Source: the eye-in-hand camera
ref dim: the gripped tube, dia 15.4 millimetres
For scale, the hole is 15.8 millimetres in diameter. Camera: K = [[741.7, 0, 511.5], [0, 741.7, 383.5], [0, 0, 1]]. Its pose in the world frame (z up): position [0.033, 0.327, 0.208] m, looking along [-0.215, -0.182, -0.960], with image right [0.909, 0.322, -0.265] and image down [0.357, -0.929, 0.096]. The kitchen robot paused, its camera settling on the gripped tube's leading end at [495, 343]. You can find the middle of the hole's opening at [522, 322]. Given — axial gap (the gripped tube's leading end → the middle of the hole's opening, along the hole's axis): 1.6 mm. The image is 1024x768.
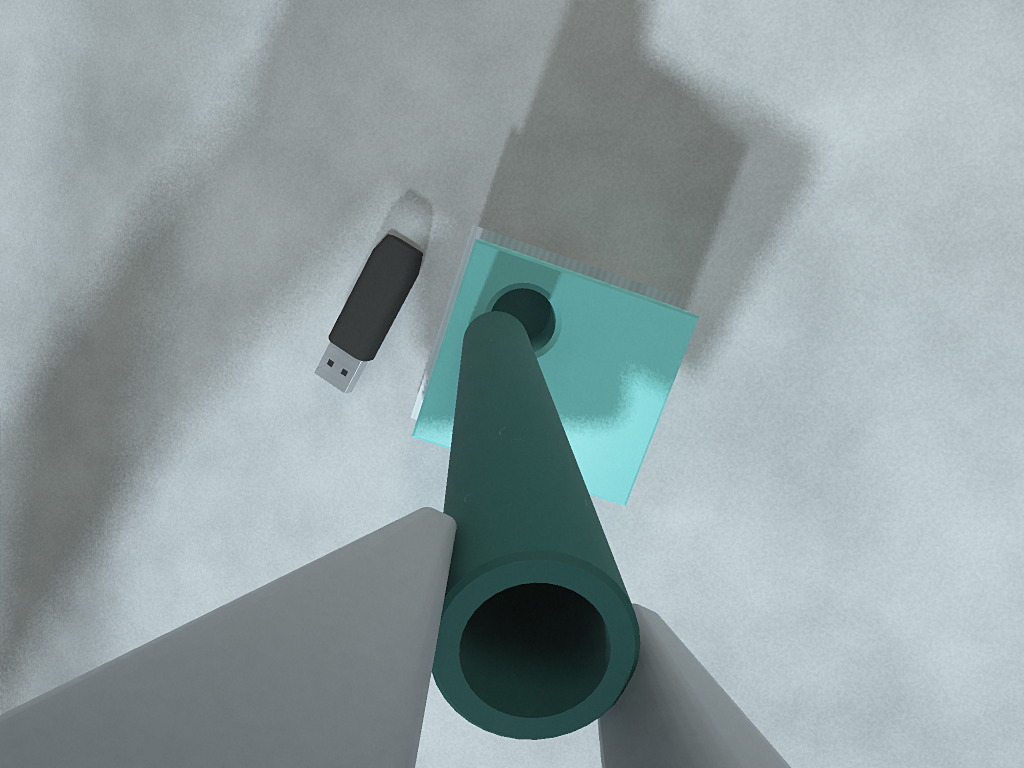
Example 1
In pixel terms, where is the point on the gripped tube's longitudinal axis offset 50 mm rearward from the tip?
[502, 396]

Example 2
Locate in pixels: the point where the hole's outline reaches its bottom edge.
[522, 355]

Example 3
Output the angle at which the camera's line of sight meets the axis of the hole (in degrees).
6°

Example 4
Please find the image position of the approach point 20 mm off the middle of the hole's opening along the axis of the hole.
[524, 332]

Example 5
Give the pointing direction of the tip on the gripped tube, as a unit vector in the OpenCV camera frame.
[-0.04, -0.23, 0.97]

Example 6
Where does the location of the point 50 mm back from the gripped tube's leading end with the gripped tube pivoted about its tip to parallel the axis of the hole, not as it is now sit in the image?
[490, 385]

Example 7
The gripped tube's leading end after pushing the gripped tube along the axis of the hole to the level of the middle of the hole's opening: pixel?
[495, 342]

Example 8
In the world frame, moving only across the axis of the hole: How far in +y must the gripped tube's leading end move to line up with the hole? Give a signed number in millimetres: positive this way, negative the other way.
6.7

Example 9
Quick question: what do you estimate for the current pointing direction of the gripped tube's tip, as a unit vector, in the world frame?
[-0.33, 0.02, -0.94]

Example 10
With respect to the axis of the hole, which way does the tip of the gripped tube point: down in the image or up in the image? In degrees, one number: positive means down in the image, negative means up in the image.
-2

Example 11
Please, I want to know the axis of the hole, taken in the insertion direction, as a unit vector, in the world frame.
[-0.28, 0.00, -0.96]

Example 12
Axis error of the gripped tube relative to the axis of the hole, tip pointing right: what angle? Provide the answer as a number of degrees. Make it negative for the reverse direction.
-2

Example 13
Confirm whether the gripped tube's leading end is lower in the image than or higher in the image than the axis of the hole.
lower

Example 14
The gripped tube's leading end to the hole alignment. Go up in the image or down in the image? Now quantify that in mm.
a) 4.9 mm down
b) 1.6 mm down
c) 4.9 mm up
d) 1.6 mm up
c

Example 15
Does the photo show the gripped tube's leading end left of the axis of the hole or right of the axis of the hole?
left

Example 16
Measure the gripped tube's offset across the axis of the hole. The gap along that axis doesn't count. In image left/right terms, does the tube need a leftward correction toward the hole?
No
